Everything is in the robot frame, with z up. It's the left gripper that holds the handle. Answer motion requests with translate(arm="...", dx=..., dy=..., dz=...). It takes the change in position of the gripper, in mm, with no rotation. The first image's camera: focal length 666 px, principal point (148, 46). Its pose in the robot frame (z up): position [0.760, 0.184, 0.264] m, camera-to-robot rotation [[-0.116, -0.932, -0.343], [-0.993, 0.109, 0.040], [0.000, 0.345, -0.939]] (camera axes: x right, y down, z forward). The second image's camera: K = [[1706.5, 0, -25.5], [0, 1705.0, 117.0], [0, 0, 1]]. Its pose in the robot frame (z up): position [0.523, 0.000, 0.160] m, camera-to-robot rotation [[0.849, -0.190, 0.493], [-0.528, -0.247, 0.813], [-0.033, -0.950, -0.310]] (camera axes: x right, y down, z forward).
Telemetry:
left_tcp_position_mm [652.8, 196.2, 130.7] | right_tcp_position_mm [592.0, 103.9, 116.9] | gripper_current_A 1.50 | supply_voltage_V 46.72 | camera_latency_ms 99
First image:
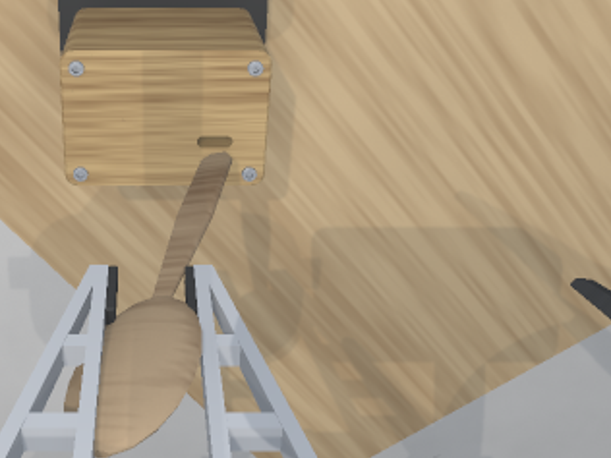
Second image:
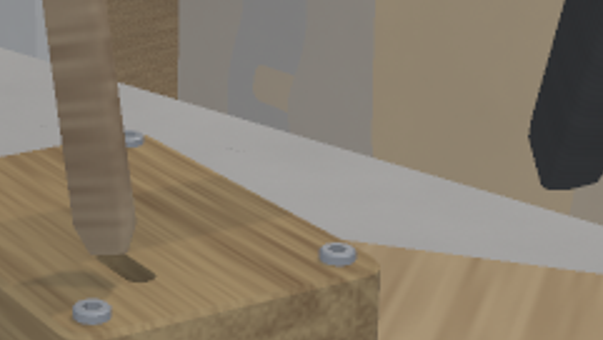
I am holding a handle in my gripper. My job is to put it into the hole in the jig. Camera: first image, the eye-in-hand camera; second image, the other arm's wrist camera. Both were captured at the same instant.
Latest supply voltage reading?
46.72 V

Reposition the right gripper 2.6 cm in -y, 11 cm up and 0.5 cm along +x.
translate(arm="right", dx=5.0, dy=-26.0, dz=110.0)
